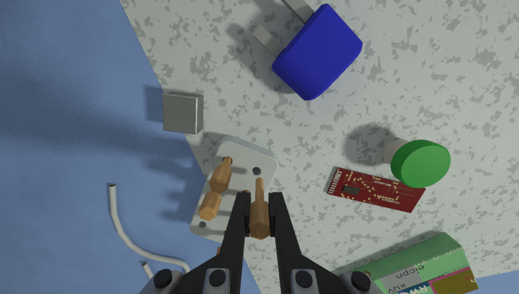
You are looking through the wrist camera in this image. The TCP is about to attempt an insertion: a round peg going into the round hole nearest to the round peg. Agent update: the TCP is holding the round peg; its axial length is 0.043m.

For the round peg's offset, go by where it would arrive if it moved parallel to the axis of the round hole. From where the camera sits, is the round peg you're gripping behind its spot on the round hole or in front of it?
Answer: Behind
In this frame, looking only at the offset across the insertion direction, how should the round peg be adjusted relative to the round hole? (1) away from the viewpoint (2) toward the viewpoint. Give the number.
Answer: 2
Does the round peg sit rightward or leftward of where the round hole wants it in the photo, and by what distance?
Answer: Rightward, 2 mm
